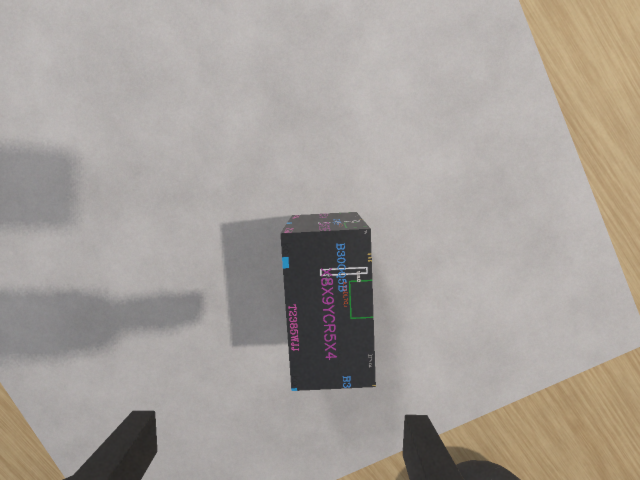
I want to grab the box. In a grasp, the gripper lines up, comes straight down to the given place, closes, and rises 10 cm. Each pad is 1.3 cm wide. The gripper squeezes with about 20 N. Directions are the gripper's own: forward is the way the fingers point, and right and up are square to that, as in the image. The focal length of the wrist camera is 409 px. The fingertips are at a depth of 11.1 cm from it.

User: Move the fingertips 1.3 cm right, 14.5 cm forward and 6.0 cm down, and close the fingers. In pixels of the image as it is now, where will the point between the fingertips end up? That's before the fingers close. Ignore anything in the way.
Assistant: [322, 375]

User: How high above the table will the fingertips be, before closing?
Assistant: 3.6 cm

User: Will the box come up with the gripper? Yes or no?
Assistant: No

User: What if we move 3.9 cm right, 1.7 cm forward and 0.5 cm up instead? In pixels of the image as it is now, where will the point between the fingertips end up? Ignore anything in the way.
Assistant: [409, 384]

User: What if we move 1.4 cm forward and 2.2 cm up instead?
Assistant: [284, 335]
